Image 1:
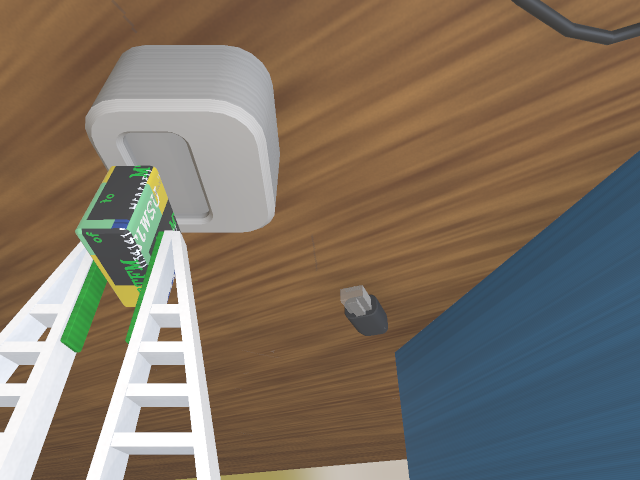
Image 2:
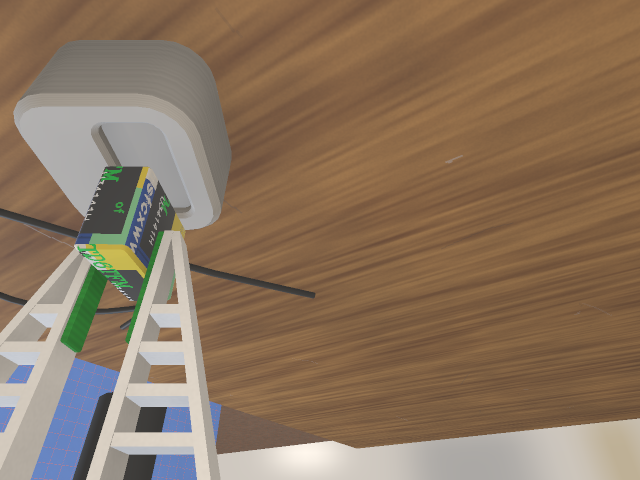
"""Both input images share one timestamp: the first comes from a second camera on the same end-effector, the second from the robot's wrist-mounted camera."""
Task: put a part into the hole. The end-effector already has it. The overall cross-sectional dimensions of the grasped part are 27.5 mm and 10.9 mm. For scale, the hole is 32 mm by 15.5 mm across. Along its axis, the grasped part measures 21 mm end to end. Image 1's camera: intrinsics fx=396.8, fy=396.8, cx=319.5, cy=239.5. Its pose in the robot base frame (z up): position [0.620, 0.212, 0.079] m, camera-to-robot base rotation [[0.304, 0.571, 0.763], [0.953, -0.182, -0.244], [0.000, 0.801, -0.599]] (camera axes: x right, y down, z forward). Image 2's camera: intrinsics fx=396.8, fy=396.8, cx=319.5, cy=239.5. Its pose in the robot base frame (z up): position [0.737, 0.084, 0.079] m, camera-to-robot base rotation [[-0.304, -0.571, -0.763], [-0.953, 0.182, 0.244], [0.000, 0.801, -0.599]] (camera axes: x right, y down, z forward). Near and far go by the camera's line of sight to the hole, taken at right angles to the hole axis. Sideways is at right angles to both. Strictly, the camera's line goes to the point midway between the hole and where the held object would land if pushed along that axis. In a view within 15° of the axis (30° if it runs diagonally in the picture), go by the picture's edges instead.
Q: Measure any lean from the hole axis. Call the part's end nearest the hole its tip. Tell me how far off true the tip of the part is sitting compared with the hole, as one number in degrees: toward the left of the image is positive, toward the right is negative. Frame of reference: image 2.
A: 2°
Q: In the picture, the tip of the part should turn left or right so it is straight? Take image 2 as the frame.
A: right
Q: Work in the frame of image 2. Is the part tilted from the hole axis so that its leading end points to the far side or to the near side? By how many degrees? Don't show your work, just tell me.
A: near side, 5 deg
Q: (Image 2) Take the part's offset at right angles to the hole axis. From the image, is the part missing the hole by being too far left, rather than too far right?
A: No
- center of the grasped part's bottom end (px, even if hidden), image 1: [151, 207]
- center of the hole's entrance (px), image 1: [169, 183]
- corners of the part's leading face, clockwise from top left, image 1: [113, 166], [154, 166], [183, 241], [149, 241]
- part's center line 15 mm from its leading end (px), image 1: [133, 252]
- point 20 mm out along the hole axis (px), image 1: [150, 243]
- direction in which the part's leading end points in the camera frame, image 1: [-0.01, -0.74, 0.67]
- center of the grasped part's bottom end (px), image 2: [150, 201]
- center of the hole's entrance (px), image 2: [148, 176]
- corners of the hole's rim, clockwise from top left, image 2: [91, 126], [157, 126], [193, 215], [141, 215]
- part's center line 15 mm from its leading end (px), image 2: [134, 253]
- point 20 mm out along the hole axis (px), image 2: [126, 237]
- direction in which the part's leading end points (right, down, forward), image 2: [0.01, -0.85, 0.52]
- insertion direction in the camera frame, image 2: [0.00, -0.80, 0.60]
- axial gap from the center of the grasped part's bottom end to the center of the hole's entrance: 0.009 m
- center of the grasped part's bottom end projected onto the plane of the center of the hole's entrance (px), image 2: [158, 177]
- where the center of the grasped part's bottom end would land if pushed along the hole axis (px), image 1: [159, 183]
